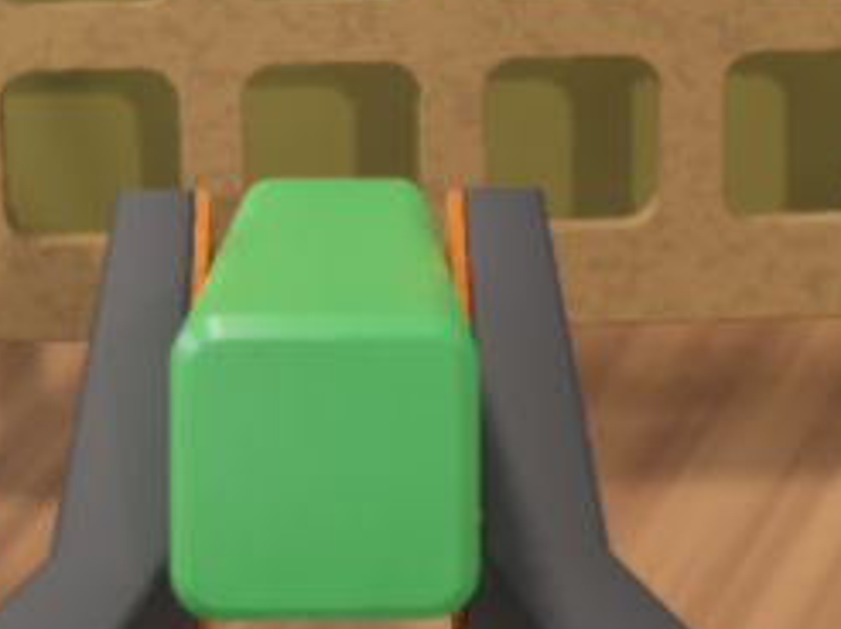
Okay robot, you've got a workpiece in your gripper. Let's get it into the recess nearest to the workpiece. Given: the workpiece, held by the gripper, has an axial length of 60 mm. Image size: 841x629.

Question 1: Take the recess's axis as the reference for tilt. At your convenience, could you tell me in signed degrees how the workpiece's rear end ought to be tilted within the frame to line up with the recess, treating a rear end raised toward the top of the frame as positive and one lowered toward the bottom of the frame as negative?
-9°
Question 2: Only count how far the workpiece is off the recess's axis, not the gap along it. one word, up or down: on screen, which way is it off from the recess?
down
